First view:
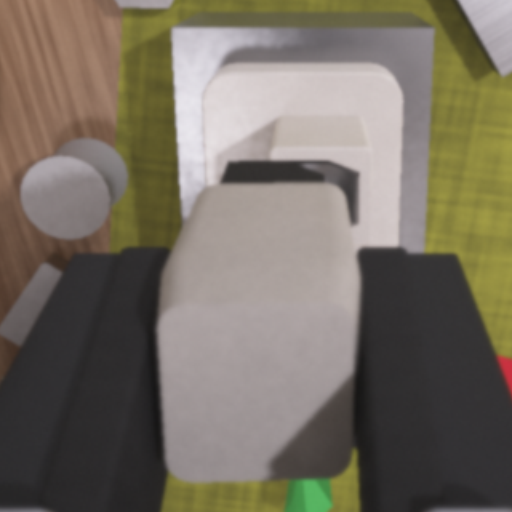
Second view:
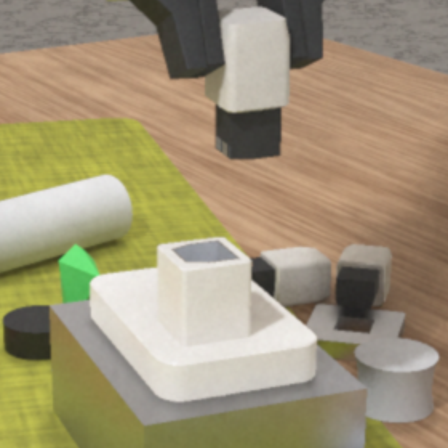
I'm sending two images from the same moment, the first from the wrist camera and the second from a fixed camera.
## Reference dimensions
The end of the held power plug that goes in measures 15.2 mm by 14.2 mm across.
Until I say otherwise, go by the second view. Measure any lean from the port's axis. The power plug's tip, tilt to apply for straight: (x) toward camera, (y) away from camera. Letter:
x
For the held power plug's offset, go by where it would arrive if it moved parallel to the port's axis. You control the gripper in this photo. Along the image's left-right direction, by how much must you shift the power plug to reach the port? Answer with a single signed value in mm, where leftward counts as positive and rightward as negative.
+12 mm
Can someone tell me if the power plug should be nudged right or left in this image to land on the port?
It should be nudged left.
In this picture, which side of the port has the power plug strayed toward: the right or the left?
It has strayed toward the right.
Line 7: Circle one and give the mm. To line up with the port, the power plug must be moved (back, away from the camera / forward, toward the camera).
Back, away from the camera, 10 mm
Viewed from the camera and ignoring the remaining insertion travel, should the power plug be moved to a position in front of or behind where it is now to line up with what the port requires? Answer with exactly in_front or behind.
behind
